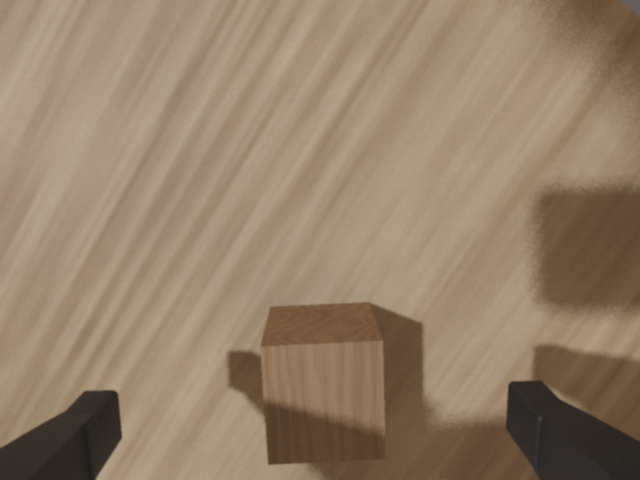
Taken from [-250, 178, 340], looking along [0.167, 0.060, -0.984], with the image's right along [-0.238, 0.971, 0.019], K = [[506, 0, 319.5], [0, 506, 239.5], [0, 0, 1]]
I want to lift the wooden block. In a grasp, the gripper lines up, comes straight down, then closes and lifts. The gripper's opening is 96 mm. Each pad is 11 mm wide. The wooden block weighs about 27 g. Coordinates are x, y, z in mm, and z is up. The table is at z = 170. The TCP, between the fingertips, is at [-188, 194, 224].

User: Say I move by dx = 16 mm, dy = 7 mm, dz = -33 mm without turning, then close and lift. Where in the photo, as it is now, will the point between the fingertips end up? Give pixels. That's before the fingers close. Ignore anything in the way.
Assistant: [323, 407]

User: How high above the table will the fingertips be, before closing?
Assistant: 21 mm

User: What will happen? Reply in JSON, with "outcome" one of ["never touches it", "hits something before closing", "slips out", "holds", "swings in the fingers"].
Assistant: {"outcome": "holds"}
